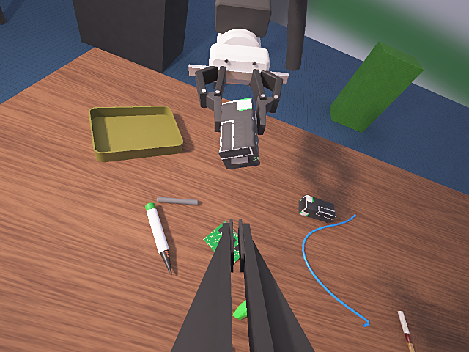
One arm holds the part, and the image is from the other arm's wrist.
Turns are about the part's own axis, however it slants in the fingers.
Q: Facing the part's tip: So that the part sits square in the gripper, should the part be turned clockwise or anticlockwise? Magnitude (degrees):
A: 19.4 deg clockwise

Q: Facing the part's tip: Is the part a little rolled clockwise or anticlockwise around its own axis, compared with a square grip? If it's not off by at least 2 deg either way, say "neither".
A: anticlockwise

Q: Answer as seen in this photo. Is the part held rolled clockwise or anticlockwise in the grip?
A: anticlockwise

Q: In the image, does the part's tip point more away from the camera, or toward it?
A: toward
